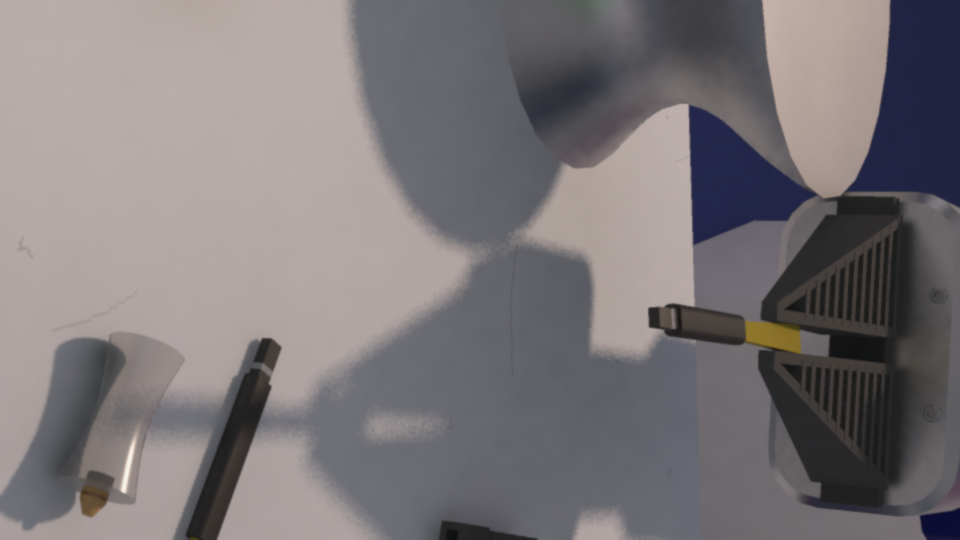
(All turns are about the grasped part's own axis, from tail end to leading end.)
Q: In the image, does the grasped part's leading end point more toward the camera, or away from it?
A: toward
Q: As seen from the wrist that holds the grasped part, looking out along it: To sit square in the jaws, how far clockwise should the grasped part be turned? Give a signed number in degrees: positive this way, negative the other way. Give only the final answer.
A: -7
